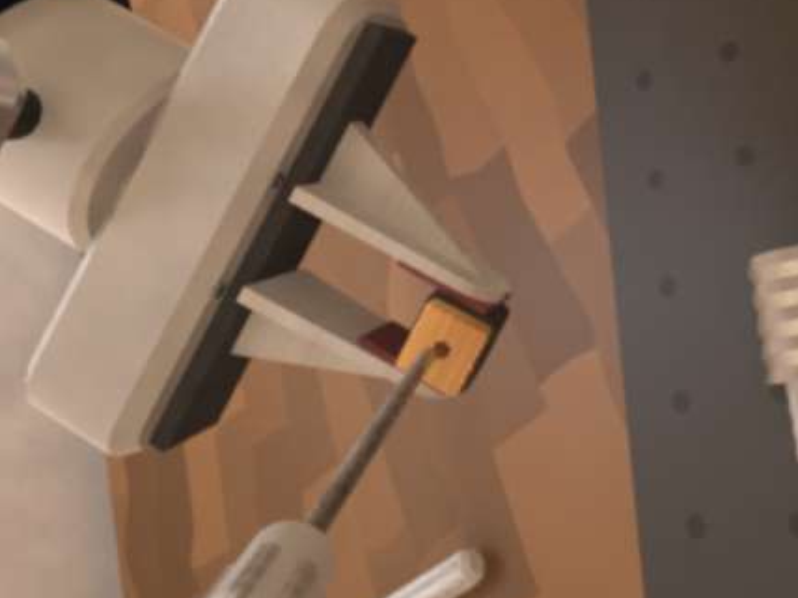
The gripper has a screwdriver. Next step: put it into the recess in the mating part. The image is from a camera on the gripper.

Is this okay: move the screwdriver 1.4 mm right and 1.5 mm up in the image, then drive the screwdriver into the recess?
Not yet. That move goes the wrong way. Swing the screwdriver's back end 6° up in the image, pivoting on its tip. Twist it 23° clockwise, as seen from its back end. Move the screwdriver 1.4 mm right and 1.5 mm down in the image. Then guide it straight in.

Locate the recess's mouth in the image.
[441, 350]

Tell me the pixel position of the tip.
[427, 354]

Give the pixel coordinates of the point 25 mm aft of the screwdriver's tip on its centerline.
[397, 400]

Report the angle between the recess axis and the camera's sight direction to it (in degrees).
23°

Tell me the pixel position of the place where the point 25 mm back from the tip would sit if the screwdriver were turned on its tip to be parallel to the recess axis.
[396, 390]

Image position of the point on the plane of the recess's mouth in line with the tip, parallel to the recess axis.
[435, 345]
